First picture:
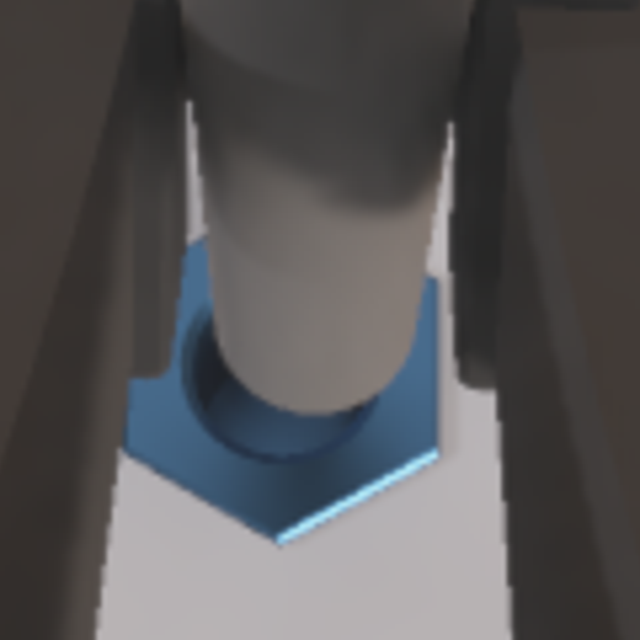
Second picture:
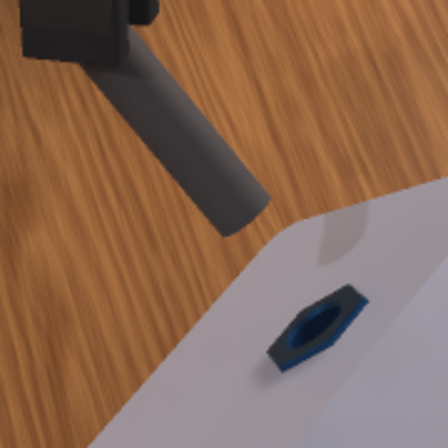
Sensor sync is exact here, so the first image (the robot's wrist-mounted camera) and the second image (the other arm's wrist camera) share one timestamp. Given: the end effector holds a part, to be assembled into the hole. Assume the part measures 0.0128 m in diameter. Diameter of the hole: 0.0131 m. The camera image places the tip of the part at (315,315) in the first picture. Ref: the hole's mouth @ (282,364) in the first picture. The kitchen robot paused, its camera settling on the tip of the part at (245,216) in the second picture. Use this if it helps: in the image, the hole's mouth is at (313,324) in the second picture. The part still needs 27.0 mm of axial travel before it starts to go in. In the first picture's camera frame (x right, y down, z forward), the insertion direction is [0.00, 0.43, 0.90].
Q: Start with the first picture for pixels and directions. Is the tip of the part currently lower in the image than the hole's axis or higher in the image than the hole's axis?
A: lower
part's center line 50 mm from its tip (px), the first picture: (323,71)
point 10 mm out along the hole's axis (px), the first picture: (281,333)
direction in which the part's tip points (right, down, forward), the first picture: [0.00, 0.43, 0.90]
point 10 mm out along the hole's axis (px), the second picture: (284,289)
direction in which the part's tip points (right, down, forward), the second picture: [0.64, 0.73, 0.24]
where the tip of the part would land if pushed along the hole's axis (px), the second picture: (325,313)
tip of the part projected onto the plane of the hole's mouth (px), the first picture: (312,400)
